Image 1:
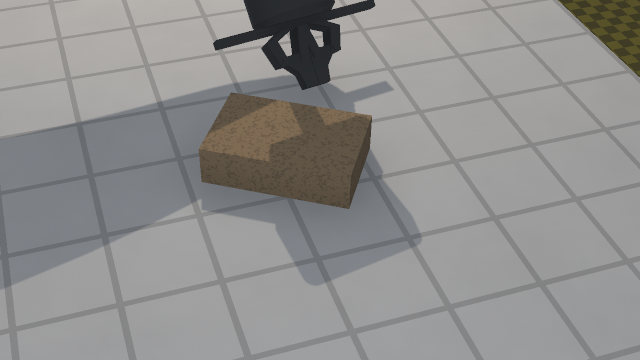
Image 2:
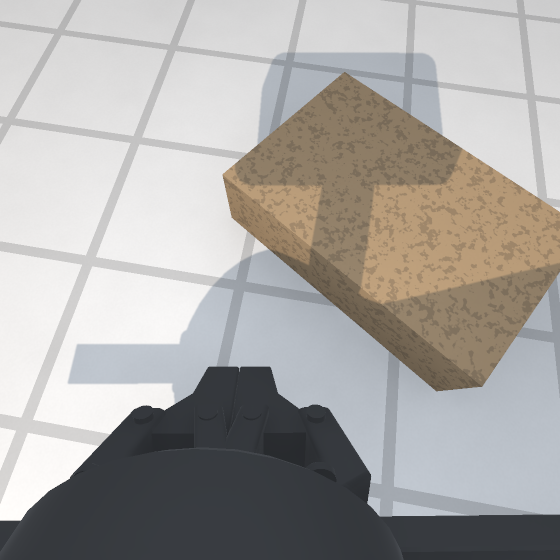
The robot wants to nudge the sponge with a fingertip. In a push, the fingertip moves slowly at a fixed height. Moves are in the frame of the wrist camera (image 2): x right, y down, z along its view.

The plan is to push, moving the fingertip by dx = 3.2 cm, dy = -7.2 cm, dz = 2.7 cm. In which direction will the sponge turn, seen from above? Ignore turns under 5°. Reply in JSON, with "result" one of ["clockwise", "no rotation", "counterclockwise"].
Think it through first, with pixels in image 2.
The push goes from (239, 383) to (332, 172).
In image 2, it goes mostly up.
The center of mass is at (388, 223).
The push's line passes left of the center of mass.
Pushing up, left of the center of mass, turns it clockwise.
Answer: {"result": "clockwise"}

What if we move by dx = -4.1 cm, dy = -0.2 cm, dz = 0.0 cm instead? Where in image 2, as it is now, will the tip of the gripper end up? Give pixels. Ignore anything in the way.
(105, 377)

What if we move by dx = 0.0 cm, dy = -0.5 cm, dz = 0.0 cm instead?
(239, 365)
